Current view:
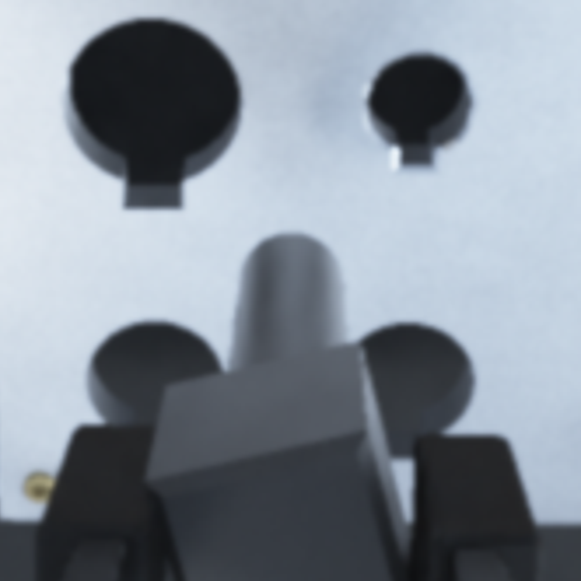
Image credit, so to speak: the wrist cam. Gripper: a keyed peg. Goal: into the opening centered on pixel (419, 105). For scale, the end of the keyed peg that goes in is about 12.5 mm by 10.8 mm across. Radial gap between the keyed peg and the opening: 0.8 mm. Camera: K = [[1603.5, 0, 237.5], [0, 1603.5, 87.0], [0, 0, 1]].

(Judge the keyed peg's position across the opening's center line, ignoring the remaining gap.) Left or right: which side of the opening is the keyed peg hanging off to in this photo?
left
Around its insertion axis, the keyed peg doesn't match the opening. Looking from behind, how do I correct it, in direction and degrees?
Clockwise by 15.4°
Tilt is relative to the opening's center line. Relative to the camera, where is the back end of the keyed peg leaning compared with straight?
Toward the camera
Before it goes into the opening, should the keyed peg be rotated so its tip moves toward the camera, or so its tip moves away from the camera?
It should be rotated so its tip moves toward the camera.
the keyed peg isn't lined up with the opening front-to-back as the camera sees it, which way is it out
back, away from the camera
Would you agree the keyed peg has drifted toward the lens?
No
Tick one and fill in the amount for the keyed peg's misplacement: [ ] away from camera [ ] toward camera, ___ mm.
Away from camera, 7.0 mm
